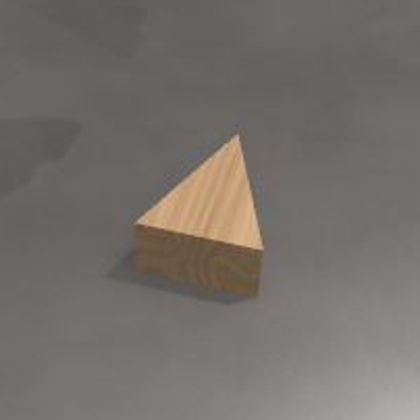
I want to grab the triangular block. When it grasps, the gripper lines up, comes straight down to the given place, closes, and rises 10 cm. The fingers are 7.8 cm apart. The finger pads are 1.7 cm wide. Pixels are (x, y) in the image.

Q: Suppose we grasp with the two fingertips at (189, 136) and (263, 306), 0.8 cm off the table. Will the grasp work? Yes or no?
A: Yes
